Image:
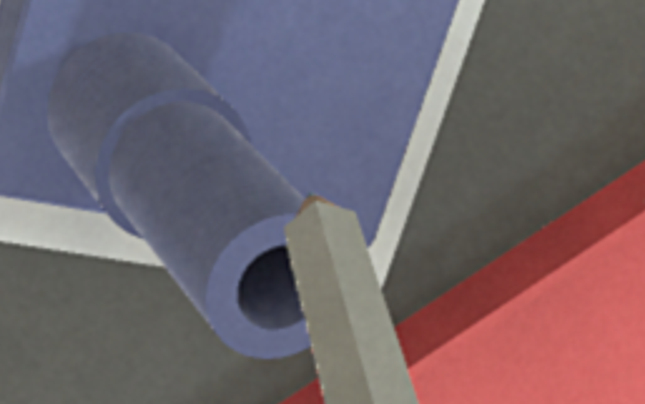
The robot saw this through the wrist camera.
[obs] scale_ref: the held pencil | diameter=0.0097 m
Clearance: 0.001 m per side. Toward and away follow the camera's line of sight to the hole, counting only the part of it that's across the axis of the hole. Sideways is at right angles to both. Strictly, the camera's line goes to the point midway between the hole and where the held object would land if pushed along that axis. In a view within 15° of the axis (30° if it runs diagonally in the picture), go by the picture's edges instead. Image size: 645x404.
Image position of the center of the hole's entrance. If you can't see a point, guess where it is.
[280, 287]
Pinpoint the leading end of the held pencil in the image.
[311, 196]
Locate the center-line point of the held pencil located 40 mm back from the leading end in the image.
[355, 350]
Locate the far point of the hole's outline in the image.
[307, 315]
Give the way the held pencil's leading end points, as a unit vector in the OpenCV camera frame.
[0.00, -0.41, 0.91]
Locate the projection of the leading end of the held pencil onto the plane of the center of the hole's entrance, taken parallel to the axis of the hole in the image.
[306, 190]
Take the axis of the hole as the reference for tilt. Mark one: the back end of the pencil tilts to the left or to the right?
left
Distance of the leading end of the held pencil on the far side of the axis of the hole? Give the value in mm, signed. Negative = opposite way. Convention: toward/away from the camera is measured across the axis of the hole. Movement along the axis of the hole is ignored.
-7.9
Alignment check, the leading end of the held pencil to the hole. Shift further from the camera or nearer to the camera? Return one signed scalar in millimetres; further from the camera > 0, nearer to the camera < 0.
7.9
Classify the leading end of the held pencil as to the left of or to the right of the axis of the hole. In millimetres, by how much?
right, 10.5 mm
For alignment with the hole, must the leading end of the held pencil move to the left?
yes
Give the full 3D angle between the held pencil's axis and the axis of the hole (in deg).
16 degrees
